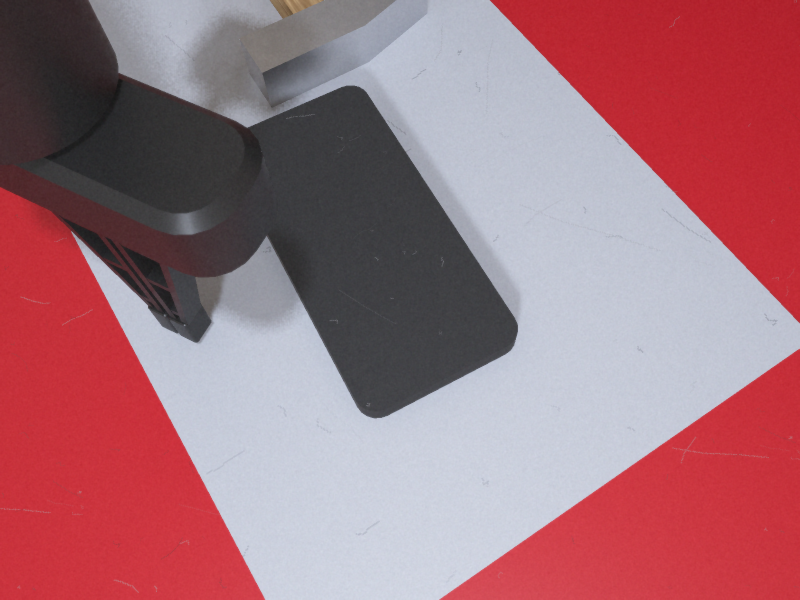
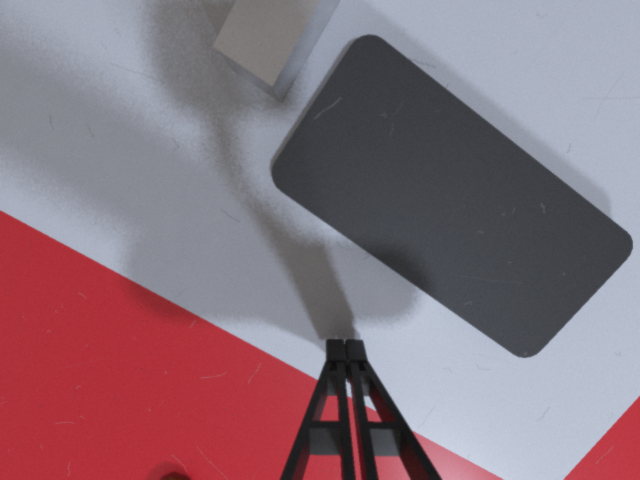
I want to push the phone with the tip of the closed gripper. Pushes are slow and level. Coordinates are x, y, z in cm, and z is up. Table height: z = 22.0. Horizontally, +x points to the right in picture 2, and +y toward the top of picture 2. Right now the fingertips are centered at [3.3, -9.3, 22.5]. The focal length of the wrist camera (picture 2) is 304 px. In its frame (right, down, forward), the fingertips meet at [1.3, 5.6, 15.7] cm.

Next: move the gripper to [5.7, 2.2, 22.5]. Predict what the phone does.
It slides, and turns clockwise by about 40° (seen from above).

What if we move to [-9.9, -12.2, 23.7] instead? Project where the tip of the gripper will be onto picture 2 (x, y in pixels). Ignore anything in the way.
[82, 414]
